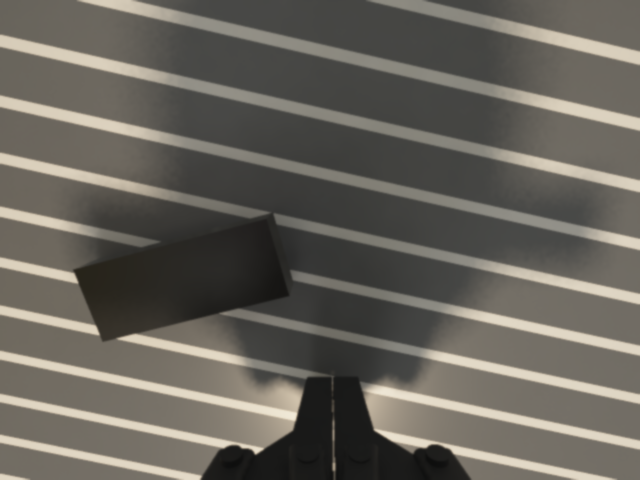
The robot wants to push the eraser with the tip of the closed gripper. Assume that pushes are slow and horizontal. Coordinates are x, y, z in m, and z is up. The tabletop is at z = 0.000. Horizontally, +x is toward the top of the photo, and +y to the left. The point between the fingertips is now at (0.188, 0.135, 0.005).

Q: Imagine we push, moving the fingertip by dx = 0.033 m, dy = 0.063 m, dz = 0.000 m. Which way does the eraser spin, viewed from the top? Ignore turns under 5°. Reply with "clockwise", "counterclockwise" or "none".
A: clockwise

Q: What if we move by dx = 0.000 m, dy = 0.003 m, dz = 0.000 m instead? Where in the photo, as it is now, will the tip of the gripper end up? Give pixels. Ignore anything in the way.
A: (323, 413)
